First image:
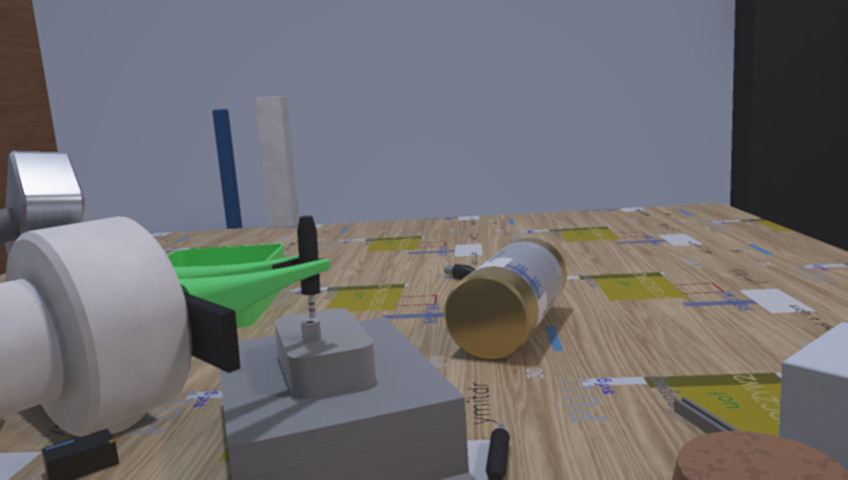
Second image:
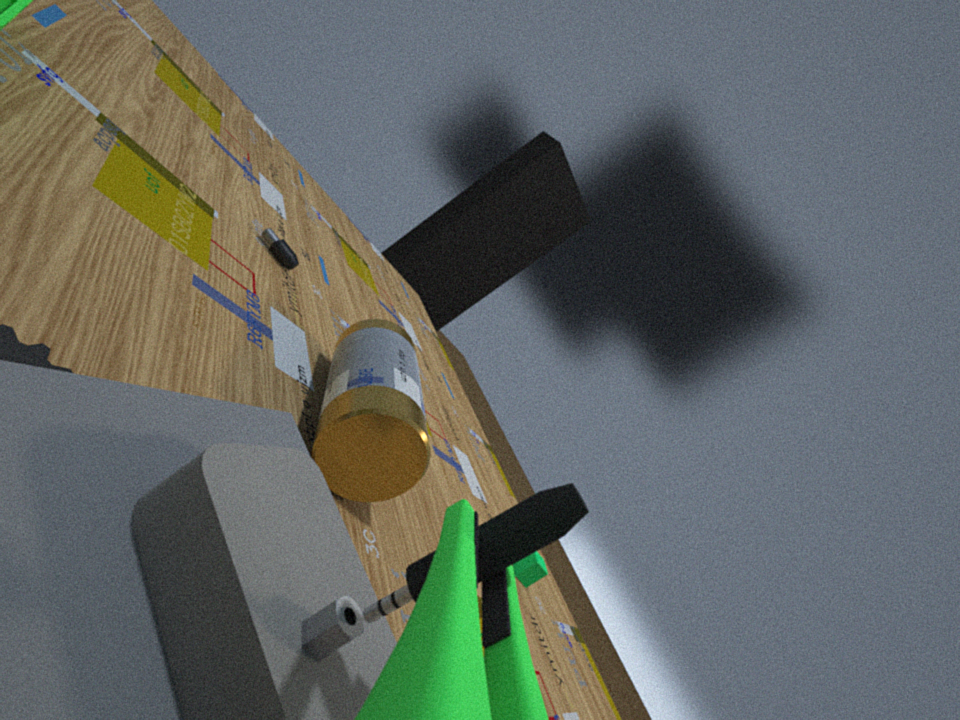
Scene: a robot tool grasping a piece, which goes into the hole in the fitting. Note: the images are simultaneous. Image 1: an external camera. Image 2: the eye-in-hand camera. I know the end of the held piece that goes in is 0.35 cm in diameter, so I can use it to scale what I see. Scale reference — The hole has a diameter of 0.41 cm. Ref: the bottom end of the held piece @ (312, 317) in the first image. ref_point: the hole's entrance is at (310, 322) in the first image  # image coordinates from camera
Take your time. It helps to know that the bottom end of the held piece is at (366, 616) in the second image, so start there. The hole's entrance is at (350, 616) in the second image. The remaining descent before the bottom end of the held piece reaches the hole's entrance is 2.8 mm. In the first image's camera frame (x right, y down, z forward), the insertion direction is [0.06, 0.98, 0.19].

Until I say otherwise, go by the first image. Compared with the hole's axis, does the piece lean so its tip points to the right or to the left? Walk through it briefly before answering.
Tip at (312, 317)
50 mm back along its center line: (306, 225)
If it were straight, that would be at (303, 224)
The difference has a component of 3.4 px to the right
At about 1.98 px/mm, that's 3.4 / 1.98 = 1.7 mm
Its rear end leans asin(1.7 / 50) = 2° that way, so its tip points to the left
Answer: left
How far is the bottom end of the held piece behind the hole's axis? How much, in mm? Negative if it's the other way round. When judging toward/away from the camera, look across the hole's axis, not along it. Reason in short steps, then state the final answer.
The first image: tip at (312, 317), hole at (310, 322)
The second image: tip at (366, 616), hole at (350, 616)
Let g be the gap along the axis, d the offset away from the first image's camera, and s the offset to the right in the first image
s ≈ 1.5 mm
In the first image it looks 2.2 mm out along the axis: 0.95 g + 0.3 d = 2.2
In the second image it looks 1.9 mm across the axis (down is positive): -0.98 d + 0.19 s = 1.9
Solving: g = 2.8 mm, d = -1.6 mm
Answer: -1.6
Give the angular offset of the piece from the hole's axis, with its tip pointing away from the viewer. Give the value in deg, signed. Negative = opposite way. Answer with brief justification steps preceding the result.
If it were straight, the piece would be seen about 73° from end-on
It's seen about 70° from end-on
Its rear end leans 73 - 70 = 3° toward the viewer, so its tip points away from the viewer
Answer: 3
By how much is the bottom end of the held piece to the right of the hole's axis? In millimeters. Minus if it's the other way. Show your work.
Tip at (312, 317), hole at (310, 322)
Gap along the axis ≈ 2.8 mm
Pushed straight in, it lands at (313, 322)
Its miss has a component of 2.8 px to the right
Scale that way ≈ 1.91 px/mm
Offset = 2.8 / 1.91 = 1.5 mm
Answer: 1.5
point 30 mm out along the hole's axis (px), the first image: (304, 267)
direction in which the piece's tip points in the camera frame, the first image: [0.02, 0.97, 0.24]
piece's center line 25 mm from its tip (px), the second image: (461, 563)
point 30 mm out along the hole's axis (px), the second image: (459, 545)
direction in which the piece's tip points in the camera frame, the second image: [-0.85, 0.52, 0.11]
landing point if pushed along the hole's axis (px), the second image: (356, 622)
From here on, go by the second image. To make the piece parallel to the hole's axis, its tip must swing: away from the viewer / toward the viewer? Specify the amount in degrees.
1 degree away
